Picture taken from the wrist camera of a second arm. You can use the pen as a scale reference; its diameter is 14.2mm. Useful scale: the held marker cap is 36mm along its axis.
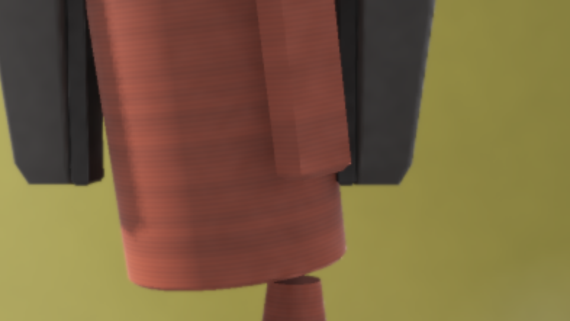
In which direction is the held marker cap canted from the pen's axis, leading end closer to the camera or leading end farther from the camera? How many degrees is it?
1 deg farther
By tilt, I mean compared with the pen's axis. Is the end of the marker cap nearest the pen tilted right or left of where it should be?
right
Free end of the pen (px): (294,279)
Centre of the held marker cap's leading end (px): (238,265)
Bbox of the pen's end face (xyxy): [267, 274, 320, 284]
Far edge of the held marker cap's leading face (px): (239,244)
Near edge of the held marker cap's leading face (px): (236,288)
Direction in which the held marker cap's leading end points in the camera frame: [0.12, 0.95, 0.29]
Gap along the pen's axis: 1 mm
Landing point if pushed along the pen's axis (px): (238,279)
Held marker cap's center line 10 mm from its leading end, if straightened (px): (236,137)
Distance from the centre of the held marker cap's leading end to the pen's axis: 4 mm
